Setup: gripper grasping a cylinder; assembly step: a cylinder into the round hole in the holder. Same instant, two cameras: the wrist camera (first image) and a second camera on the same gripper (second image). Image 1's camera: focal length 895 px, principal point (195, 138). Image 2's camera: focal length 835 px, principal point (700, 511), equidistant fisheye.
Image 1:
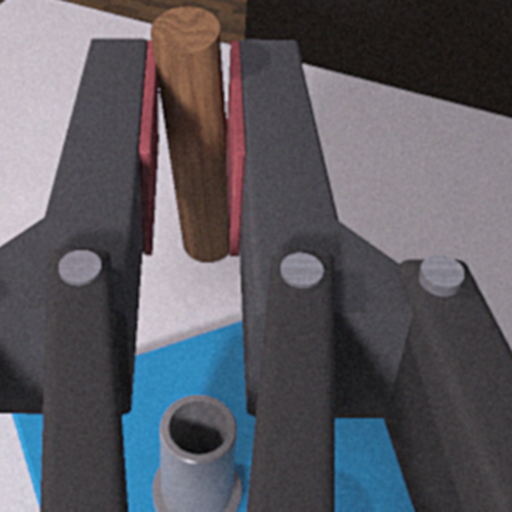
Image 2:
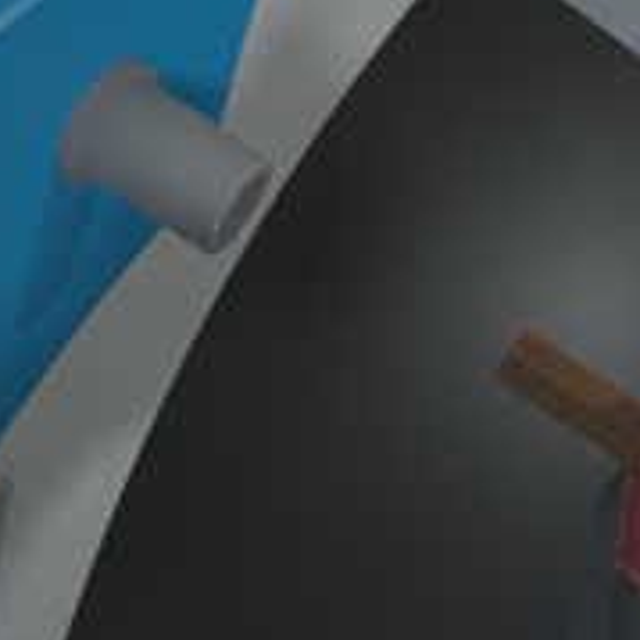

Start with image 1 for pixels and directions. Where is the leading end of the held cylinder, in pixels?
(208, 240)
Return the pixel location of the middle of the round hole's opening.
(198, 427)
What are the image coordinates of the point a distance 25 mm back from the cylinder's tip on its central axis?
(199, 153)
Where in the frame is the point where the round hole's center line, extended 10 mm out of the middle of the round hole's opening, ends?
(199, 400)
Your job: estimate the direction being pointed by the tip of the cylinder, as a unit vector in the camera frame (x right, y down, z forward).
[0.08, 0.66, 0.75]
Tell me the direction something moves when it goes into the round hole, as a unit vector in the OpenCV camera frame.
[-0.01, 0.76, 0.65]
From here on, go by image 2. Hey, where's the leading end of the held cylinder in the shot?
(509, 351)
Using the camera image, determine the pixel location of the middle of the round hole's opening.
(241, 209)
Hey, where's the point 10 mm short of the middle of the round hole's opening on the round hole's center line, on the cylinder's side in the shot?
(295, 243)
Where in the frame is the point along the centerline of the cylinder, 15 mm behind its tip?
(586, 402)
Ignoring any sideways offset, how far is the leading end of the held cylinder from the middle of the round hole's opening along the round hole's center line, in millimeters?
47.2 mm
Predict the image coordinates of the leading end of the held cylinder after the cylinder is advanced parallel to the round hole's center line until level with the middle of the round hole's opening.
(267, 193)
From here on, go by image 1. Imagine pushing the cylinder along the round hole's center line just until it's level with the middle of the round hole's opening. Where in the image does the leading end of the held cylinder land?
(204, 388)
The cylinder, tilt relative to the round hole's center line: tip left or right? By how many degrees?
5° right
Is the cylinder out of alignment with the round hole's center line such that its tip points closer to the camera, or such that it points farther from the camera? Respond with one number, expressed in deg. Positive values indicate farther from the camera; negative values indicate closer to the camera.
9
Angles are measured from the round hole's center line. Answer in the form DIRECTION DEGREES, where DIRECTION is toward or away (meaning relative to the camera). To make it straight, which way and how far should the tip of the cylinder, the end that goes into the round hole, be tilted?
toward 9
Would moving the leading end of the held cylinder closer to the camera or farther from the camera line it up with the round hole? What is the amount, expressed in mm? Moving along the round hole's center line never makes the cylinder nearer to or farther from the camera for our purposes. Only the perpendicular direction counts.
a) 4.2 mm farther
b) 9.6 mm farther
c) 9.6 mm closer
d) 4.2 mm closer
c
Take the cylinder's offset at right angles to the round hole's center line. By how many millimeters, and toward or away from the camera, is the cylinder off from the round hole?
9.6 mm away from the camera.
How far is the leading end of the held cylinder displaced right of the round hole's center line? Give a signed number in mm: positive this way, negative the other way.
1.0
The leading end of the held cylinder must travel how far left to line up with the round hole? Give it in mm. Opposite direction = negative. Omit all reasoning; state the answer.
1.0
